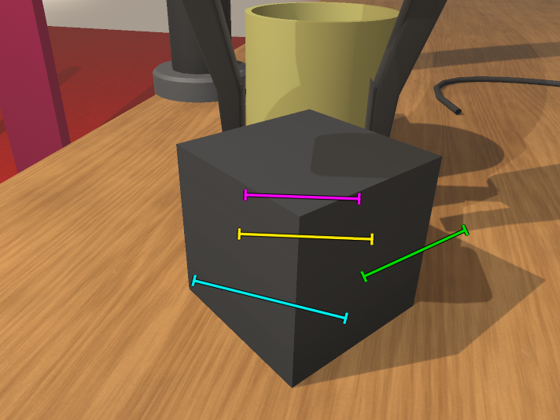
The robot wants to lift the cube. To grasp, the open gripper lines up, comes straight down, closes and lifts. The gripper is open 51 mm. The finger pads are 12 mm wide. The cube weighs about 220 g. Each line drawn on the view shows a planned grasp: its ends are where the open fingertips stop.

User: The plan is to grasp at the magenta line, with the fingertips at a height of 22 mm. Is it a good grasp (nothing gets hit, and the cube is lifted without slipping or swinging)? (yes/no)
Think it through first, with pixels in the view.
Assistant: Open fingertips: (245, 194) and (359, 198)
Way in: clear.
The fingers overlap it by 40 mm from their tips.
They meet a corner or a slope.
That's too steep for friction to hold.
Answer: no
